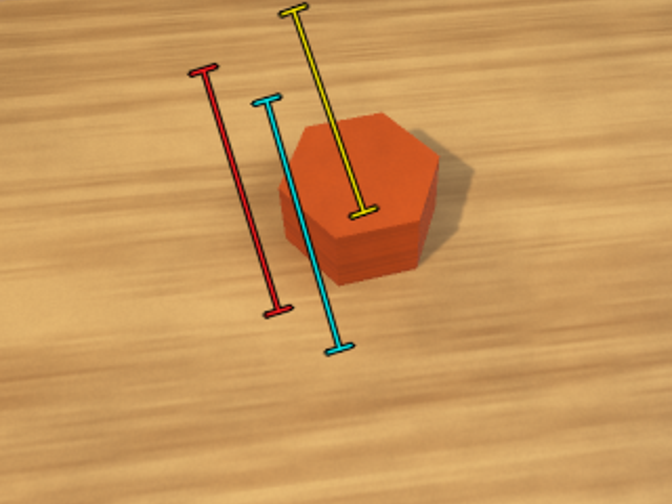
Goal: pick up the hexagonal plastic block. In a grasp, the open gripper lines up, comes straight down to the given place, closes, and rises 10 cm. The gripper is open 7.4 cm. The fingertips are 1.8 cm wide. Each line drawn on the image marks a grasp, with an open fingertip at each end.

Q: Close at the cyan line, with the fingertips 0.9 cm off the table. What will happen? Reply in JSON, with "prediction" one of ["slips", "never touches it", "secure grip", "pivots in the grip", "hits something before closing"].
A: {"prediction": "secure grip"}
